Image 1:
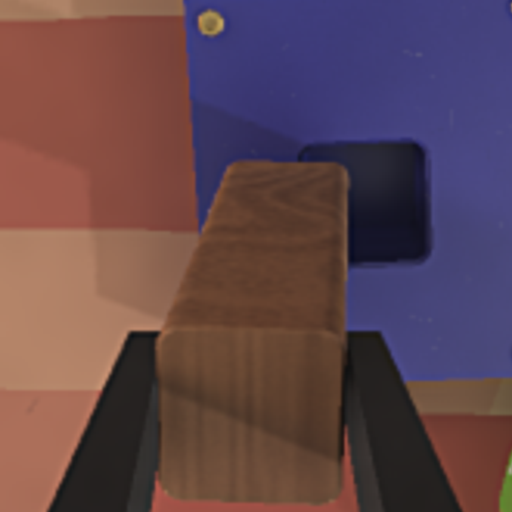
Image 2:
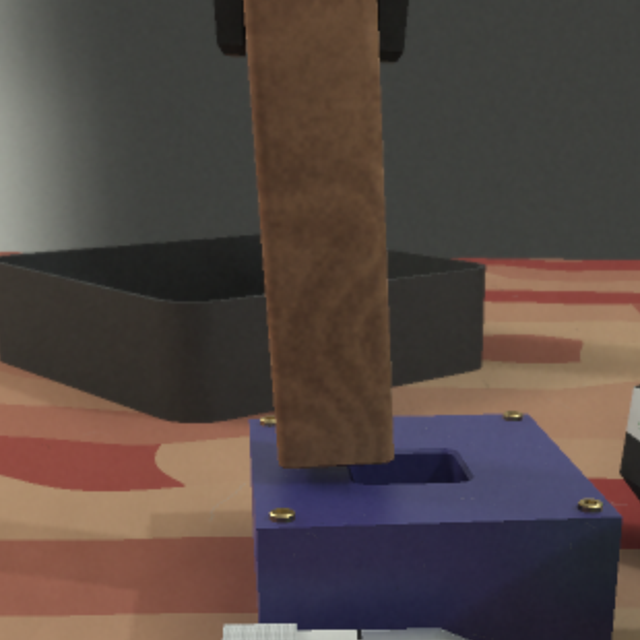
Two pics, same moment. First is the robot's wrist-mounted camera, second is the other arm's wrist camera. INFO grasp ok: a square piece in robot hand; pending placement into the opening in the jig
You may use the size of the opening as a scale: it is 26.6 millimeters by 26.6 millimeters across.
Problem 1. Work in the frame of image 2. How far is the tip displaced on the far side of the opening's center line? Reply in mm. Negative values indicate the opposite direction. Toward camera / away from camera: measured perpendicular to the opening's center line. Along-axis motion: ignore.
-3.5

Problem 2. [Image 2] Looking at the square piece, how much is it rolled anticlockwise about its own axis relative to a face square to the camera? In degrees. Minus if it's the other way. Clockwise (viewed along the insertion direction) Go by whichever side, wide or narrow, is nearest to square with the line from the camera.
1

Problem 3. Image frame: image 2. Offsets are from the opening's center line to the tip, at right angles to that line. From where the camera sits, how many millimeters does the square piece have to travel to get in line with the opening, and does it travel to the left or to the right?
16.9 mm, to the right

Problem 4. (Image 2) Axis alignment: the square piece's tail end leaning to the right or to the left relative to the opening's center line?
left

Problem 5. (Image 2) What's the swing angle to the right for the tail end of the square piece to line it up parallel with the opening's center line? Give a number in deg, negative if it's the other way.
3

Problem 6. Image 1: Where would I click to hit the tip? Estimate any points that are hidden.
(286,221)

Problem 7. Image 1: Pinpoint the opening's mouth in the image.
(365,204)

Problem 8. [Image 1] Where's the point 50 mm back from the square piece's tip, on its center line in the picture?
(272,298)

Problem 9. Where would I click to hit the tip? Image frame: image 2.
(335,450)

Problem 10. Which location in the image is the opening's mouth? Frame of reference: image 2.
(406,465)

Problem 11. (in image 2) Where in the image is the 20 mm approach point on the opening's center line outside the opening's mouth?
(408,382)

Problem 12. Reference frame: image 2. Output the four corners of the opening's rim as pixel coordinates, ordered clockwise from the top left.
(346,451), (452,448), (472,480), (356,484)

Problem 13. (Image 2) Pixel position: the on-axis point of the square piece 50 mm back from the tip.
(322,229)

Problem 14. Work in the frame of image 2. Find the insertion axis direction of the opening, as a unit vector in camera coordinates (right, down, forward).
[-0.01, 0.93, 0.38]

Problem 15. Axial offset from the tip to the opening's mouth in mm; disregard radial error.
4.6 mm

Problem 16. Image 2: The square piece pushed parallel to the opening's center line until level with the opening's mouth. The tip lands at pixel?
(335,469)

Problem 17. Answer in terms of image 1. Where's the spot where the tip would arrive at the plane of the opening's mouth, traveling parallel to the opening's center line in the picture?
(286,215)

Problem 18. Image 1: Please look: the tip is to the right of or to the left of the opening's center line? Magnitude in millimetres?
left, 17.0 mm

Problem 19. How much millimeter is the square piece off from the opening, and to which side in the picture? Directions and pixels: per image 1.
17.0 mm to the left
